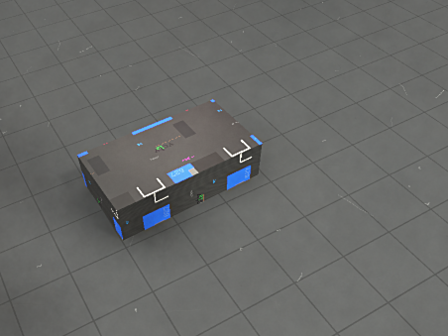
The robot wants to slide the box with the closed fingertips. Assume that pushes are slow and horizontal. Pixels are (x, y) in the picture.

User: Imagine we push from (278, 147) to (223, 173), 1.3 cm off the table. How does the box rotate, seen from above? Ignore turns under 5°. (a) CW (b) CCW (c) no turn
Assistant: a
